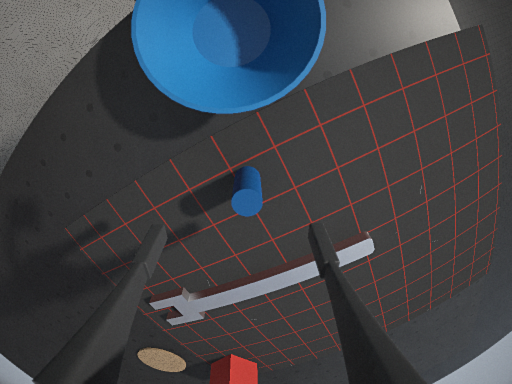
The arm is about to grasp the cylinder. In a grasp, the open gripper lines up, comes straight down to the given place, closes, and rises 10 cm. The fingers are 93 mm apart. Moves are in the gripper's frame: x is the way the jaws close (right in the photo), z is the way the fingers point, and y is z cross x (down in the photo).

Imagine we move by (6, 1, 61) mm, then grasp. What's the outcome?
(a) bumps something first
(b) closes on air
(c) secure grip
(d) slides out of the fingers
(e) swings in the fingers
c
